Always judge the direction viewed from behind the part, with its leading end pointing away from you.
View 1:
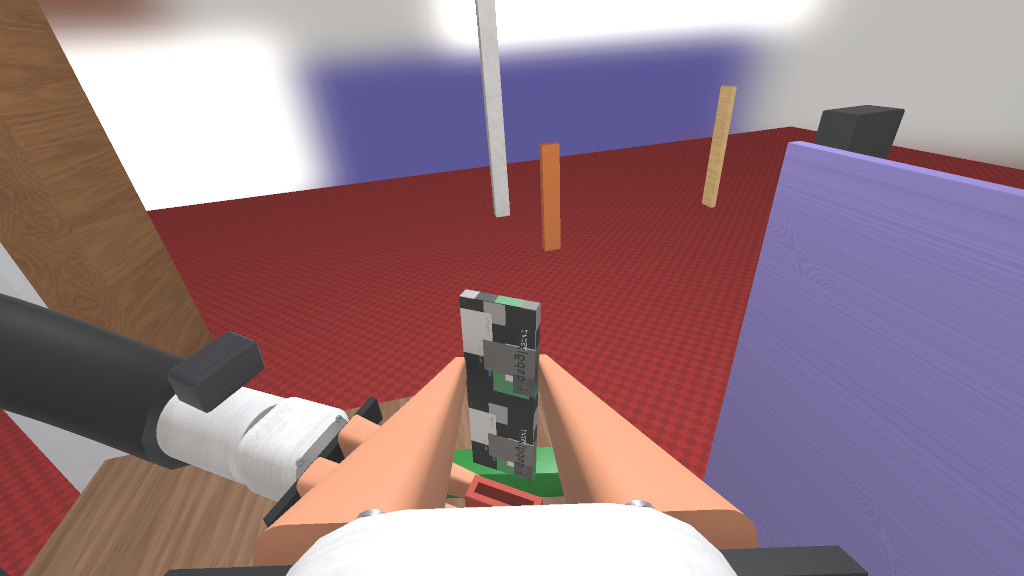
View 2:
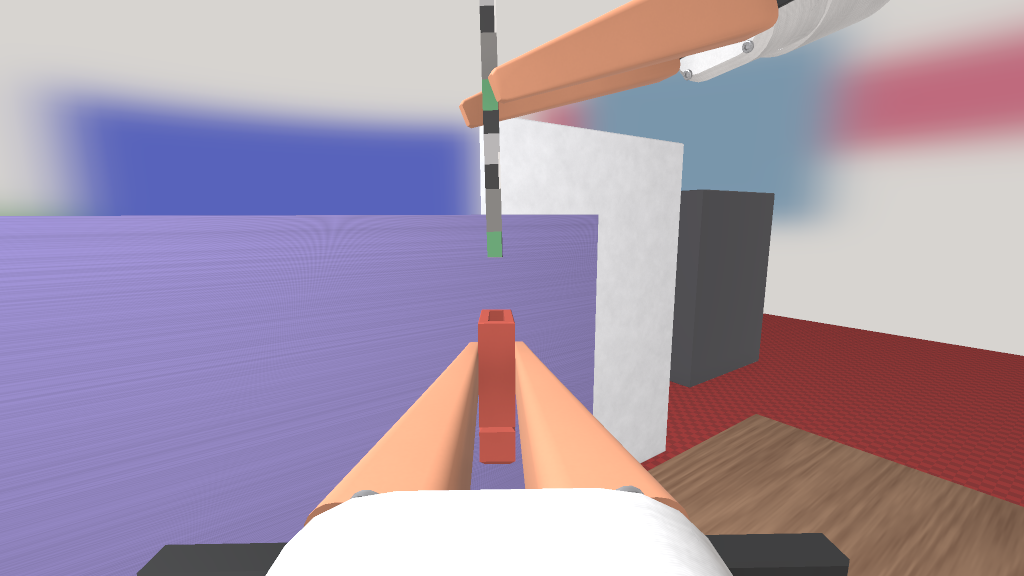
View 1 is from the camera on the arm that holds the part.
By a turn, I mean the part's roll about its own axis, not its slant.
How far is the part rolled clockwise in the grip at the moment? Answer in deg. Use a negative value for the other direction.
23
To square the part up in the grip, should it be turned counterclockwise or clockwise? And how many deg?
counterclockwise, 23 degrees
